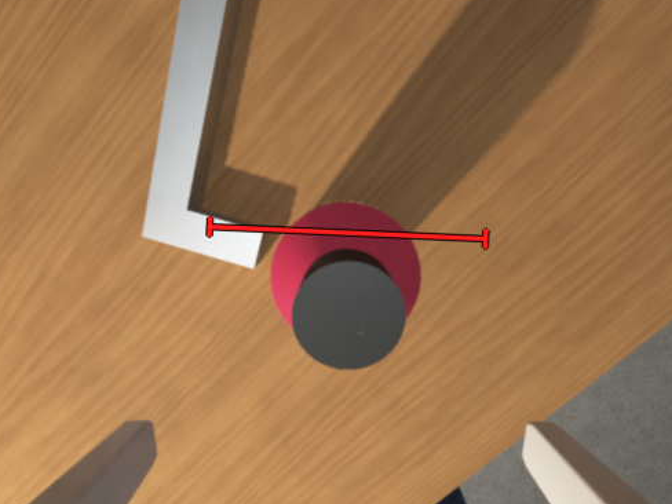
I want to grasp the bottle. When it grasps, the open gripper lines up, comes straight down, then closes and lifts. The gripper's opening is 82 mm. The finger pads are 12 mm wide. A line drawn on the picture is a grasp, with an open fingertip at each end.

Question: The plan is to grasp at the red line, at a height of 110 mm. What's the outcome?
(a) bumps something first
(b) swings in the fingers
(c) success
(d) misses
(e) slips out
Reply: e
